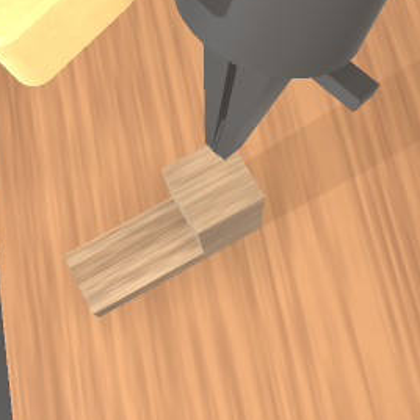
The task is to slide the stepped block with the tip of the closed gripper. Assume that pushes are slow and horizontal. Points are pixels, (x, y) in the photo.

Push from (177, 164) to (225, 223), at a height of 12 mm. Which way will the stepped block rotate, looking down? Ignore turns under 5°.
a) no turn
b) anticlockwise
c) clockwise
c
